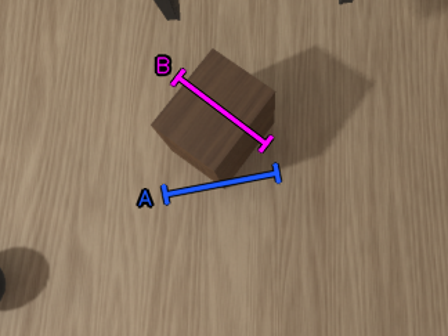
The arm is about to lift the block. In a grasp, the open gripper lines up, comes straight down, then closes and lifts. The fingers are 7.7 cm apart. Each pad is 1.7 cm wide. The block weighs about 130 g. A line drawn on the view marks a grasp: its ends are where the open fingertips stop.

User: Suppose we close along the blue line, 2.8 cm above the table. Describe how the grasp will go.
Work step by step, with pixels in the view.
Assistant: Open fingertips: (165, 194) and (276, 173)
Way in: clear.
The fingers overlap it by 4.1 cm from their tips.
They meet a corner or a slope.
That's too steep for friction to hold.
Answer: It slips out as the fingers close.
